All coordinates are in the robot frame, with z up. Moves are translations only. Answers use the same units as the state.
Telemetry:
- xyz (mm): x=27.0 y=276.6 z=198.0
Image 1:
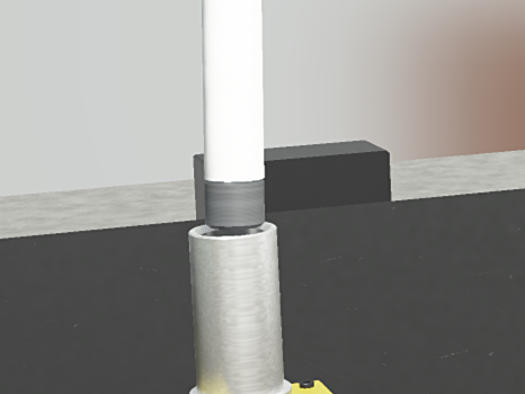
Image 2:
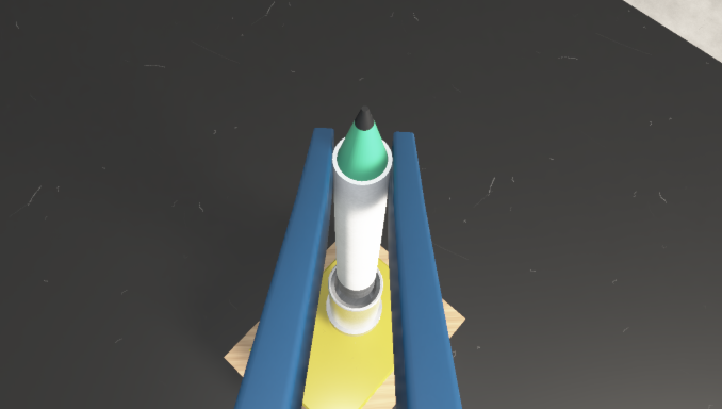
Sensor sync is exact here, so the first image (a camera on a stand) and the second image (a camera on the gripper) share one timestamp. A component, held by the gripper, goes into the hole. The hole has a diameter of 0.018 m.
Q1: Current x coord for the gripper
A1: 27.0 mm
